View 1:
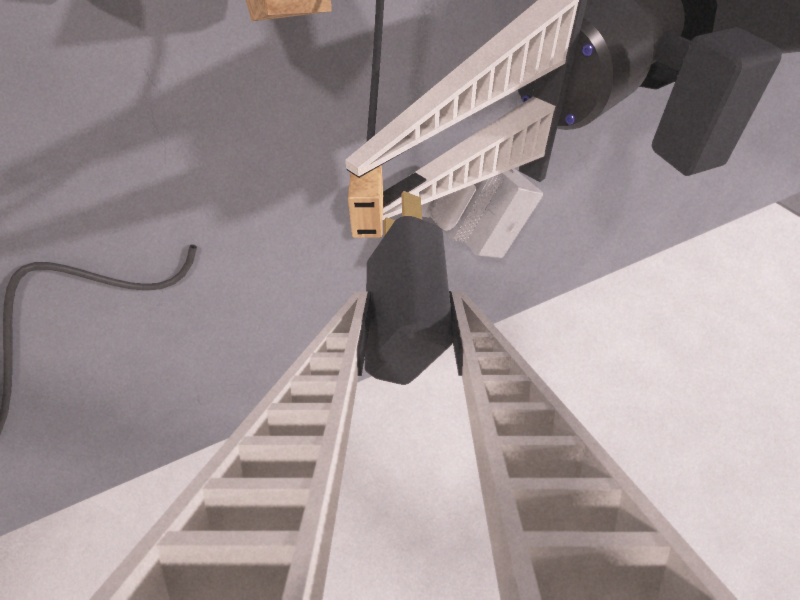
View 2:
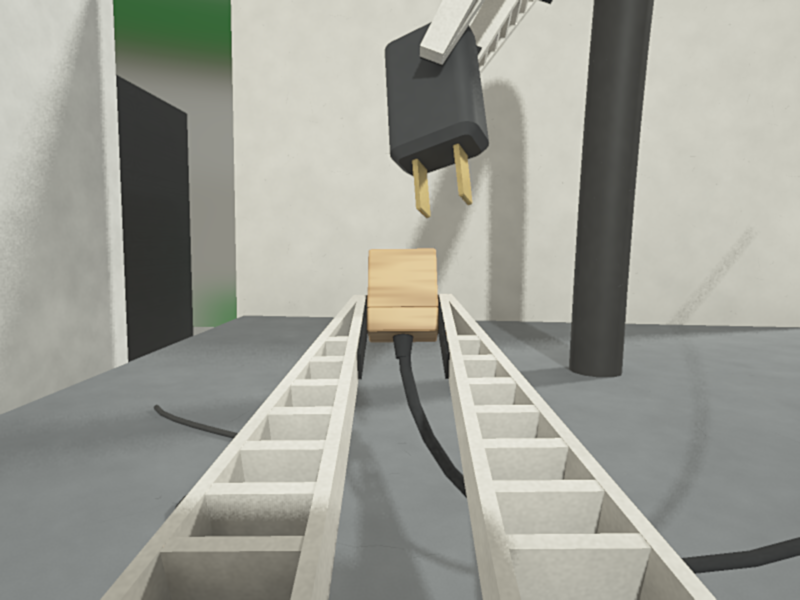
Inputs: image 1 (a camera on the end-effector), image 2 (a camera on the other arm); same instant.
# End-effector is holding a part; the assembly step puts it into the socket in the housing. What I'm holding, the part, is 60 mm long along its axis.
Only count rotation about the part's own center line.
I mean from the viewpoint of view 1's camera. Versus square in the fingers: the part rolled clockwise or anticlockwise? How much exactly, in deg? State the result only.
clockwise, 28 degrees
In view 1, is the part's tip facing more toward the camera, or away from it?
away
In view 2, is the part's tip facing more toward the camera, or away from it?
toward
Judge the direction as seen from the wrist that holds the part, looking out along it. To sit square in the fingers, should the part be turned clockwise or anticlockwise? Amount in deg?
anticlockwise, 28 degrees
